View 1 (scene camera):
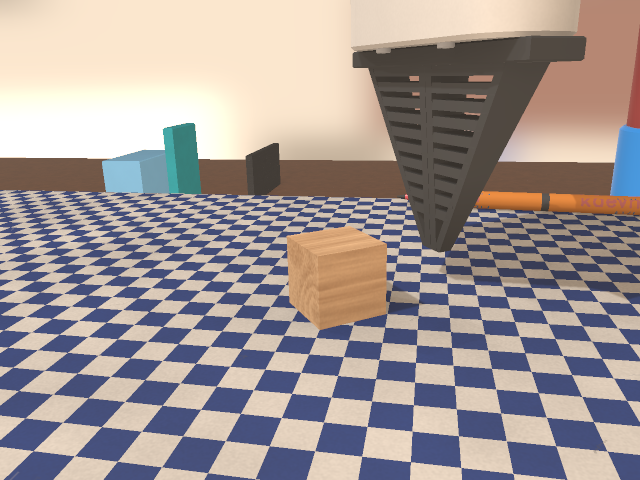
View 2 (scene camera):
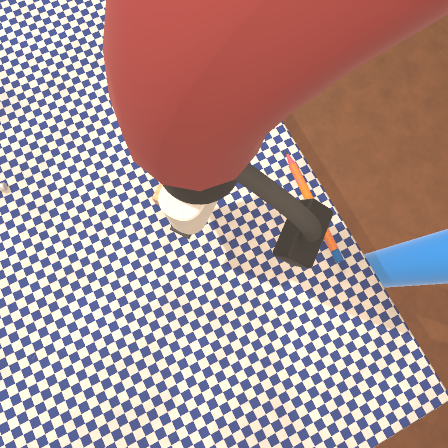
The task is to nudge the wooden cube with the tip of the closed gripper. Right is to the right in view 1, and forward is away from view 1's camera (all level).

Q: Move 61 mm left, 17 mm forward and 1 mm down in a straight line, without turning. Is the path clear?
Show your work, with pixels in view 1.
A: Path of the gripper's tip: (436, 247) to (270, 239)
Height above the table: 12 mm to 11 mm
Nothing is in the way.
Answer: Yes.
